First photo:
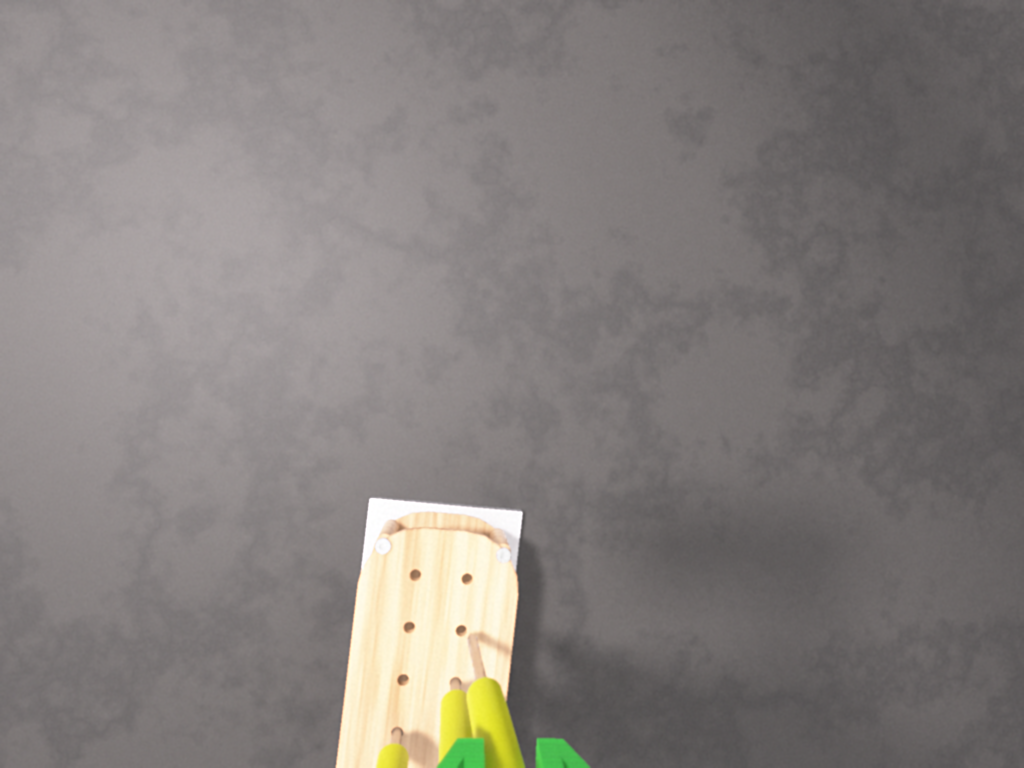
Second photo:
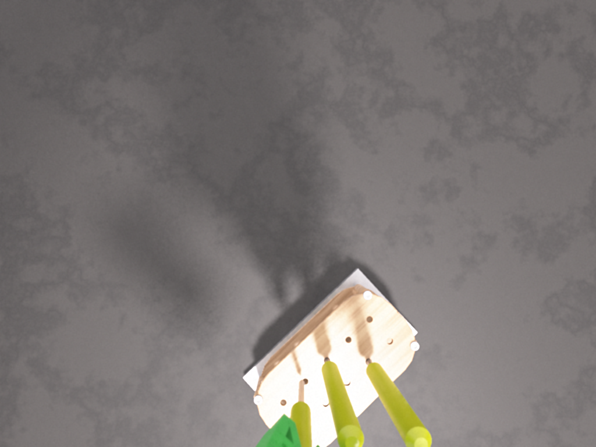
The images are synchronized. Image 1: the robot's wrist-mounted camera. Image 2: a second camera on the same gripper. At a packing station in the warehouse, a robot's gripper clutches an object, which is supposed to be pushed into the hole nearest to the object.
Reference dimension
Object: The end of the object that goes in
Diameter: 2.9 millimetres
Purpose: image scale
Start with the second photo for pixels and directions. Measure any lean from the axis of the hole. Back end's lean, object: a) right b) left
b
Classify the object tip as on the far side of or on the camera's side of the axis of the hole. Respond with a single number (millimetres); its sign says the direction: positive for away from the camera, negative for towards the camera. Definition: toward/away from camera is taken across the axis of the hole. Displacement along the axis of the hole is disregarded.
-1.9
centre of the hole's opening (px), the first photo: [461, 630]
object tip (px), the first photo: [470, 633]
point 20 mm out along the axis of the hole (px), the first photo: [462, 665]
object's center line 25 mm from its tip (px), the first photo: [481, 679]
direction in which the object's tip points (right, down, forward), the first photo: [-0.18, 0.02, 0.98]
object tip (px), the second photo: [301, 379]
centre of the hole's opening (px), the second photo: [305, 381]
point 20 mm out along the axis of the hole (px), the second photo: [307, 402]
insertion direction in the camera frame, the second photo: [-0.03, 0.06, 1.00]
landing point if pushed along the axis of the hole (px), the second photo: [301, 378]
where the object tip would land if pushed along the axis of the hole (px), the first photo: [470, 630]
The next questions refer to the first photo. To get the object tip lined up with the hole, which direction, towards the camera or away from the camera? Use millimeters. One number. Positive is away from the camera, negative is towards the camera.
-0.2
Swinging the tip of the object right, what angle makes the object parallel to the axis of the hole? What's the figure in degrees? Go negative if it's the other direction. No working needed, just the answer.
4
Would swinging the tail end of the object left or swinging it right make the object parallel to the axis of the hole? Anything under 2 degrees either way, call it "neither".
left
